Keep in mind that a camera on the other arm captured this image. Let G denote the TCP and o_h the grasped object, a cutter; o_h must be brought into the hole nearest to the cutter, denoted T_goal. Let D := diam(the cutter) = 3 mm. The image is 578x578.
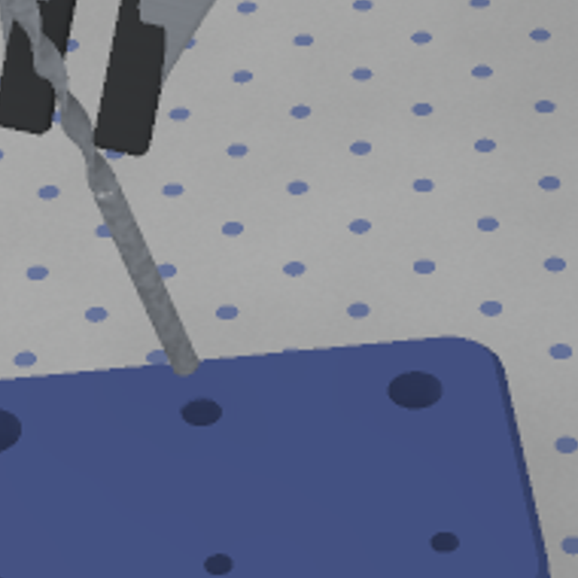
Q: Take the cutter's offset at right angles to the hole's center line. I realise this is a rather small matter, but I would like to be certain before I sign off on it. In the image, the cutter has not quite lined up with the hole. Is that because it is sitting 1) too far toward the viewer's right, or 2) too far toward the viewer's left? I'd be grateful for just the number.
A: 2
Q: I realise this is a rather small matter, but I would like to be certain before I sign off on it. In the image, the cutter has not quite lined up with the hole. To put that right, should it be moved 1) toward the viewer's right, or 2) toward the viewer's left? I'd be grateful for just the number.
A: 1
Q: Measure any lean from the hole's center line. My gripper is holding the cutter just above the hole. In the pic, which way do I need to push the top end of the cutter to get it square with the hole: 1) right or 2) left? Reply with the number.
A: 1
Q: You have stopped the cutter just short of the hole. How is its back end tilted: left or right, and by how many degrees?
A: Left, 15°
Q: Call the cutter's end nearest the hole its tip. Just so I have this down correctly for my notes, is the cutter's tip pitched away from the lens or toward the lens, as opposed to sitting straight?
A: Toward
